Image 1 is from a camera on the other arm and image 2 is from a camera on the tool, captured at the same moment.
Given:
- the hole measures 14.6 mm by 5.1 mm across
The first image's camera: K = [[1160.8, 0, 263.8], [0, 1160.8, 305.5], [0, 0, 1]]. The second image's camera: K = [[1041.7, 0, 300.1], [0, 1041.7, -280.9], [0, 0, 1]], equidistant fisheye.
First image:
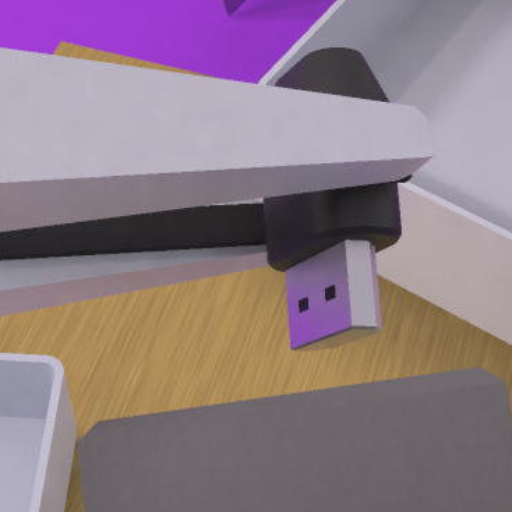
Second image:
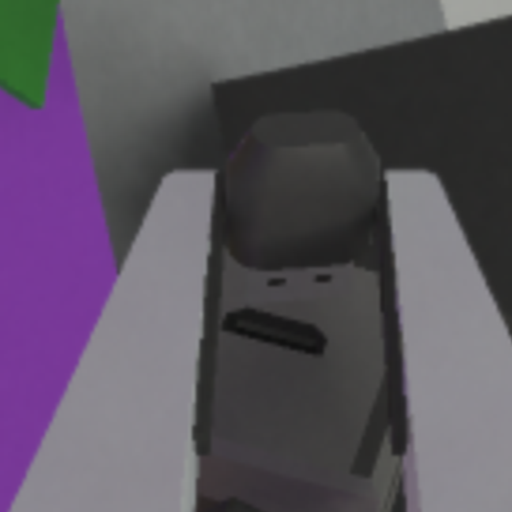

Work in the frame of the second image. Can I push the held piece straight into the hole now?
No. Tilt the held piece's tail end 4° closer to the camera, pivoting on its leading end. Turn it 26° clockwise, as seen from its tail end. Move the held piece 2.7 mm left and 2.6 mm closer to the camera. Then slide it straight in.
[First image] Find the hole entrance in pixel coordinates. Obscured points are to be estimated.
[316, 407]
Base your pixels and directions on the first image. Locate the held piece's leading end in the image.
[339, 340]
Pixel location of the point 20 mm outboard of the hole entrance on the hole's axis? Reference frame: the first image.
[288, 220]
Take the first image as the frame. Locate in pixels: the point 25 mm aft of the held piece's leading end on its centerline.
[321, 107]
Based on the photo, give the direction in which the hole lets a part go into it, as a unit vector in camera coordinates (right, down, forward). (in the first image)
[0.14, 0.97, -0.17]
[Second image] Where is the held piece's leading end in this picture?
[296, 288]
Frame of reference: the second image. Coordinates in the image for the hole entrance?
[275, 329]
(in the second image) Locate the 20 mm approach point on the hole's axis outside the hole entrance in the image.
[276, 239]
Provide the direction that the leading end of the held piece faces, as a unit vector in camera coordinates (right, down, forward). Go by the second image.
[-0.04, 0.96, 0.29]
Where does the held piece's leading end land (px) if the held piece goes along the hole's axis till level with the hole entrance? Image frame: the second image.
[295, 315]
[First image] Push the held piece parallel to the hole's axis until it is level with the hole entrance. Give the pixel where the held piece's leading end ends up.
[348, 401]
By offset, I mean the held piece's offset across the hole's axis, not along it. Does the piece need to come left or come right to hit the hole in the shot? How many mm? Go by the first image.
Left, 3.4 mm
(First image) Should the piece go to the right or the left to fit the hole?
It should go to the left.
